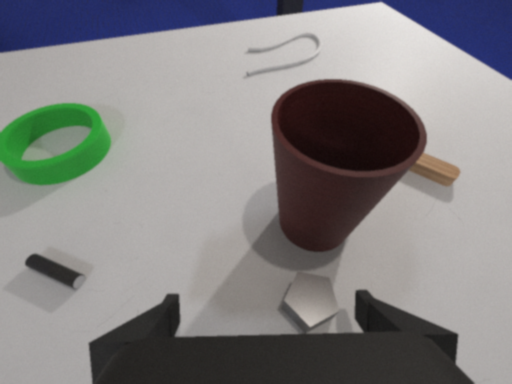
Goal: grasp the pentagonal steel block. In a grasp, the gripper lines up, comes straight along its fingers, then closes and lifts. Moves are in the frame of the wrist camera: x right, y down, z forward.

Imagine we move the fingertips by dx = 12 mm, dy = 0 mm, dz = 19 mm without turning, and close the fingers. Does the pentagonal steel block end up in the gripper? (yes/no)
yes
